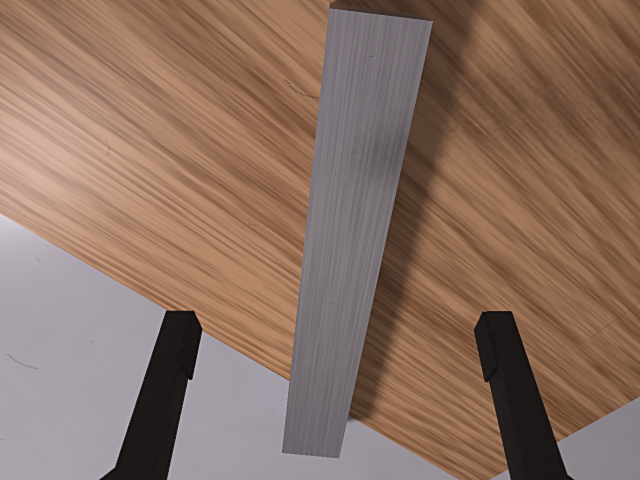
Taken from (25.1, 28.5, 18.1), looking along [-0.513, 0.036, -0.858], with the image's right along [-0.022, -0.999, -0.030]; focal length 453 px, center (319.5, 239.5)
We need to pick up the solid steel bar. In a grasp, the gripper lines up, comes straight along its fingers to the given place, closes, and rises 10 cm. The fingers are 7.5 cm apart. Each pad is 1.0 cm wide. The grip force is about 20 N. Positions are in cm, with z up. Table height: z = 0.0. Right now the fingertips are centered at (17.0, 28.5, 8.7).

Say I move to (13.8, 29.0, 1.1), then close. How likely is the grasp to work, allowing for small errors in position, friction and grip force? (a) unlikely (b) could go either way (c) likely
b

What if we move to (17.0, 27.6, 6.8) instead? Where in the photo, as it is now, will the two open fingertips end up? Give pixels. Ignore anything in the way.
(244, 278) and (491, 278)

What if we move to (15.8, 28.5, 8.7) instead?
(205, 352) and (470, 353)

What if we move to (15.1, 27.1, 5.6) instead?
(268, 302) and (484, 303)

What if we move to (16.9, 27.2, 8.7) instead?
(245, 322) and (525, 323)
